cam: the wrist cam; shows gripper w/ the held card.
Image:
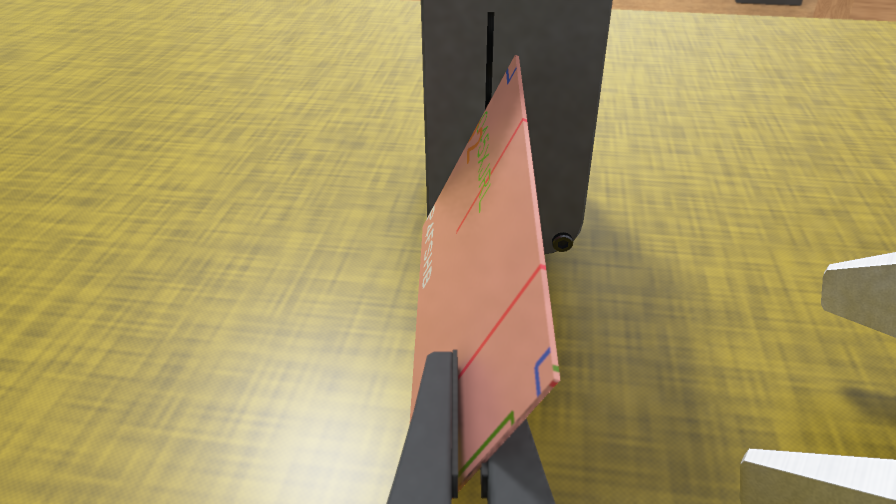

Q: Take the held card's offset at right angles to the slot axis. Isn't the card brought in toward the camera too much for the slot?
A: No
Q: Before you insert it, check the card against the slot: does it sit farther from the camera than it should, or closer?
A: Farther
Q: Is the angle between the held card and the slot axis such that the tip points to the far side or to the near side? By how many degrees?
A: Near side, 6.9 degrees
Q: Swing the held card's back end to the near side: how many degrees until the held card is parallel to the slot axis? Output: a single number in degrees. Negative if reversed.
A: 6.9
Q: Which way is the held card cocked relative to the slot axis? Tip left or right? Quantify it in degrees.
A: Right, 0.8 degrees
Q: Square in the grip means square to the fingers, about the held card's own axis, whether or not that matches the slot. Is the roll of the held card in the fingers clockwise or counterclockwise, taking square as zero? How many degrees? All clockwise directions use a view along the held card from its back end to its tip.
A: Clockwise, 23.7 degrees
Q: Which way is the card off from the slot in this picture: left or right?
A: left
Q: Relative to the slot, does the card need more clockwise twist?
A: No.
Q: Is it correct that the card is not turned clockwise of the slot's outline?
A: No
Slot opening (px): (487, 121)
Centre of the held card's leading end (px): (465, 149)
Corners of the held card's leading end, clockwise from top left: (512, 59), (515, 61), (427, 223), (424, 222)
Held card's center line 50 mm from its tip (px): (466, 301)
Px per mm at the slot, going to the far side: 3.6
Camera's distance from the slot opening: 17.4 cm
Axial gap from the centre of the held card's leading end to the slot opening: 10 mm
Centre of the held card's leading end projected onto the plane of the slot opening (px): (465, 130)
